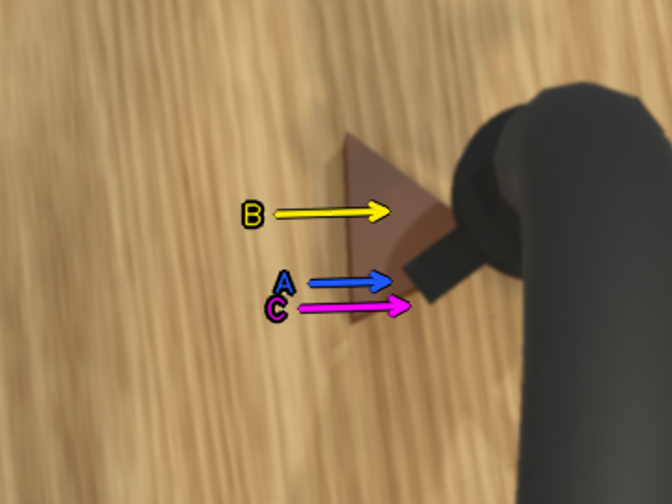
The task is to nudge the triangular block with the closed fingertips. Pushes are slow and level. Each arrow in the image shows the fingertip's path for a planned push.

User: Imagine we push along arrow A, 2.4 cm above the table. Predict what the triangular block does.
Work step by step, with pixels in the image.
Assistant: The push goes from [311, 283] to [387, 281].
In the image, it goes mostly right.
The center of mass is at [396, 236].
The push's line passes below the center of mass.
Pushing right, below the center of mass, turns it counterclockwise.
Answer: It slides, and turns counterclockwise by about 25° (seen from above).
